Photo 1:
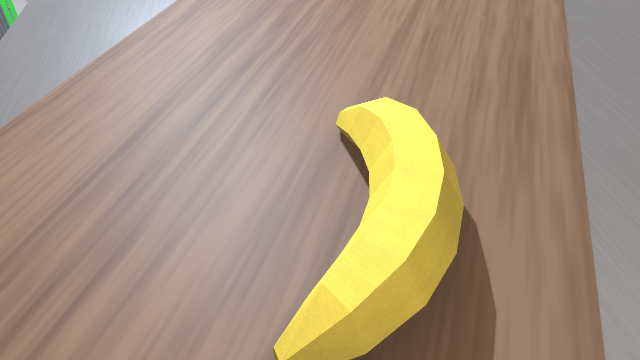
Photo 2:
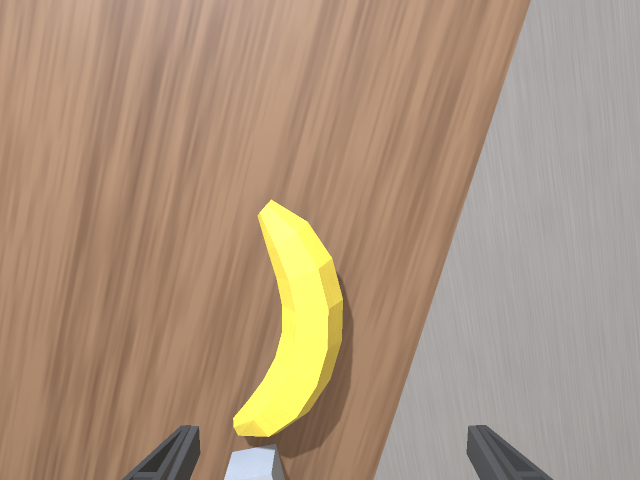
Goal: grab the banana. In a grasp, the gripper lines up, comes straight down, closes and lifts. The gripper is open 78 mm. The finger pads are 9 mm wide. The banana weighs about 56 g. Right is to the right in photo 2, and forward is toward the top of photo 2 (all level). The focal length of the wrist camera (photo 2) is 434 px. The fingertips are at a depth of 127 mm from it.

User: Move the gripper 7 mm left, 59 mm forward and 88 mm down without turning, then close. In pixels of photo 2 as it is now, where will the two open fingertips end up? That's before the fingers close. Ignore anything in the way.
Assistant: (229, 210) and (395, 210)

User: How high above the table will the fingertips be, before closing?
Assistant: 13 mm

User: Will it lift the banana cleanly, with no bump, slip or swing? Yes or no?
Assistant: No
